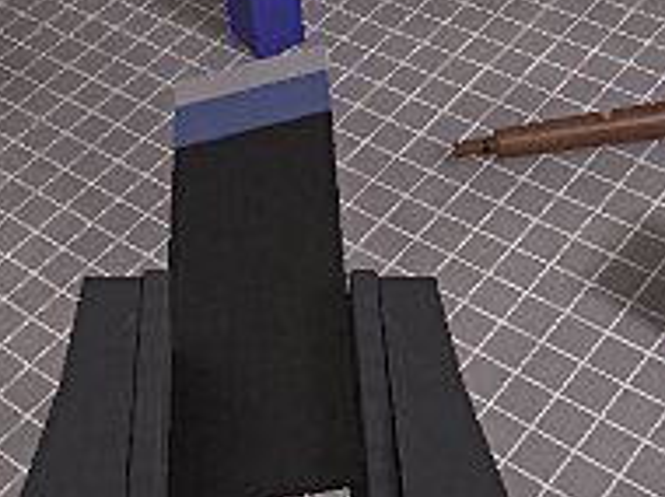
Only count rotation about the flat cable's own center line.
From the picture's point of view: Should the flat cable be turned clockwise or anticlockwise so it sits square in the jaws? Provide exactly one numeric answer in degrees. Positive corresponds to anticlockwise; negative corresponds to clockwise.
-18
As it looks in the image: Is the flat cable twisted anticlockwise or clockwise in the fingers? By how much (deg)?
18° anticlockwise
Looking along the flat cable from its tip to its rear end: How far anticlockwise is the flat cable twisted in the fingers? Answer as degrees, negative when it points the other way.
-18
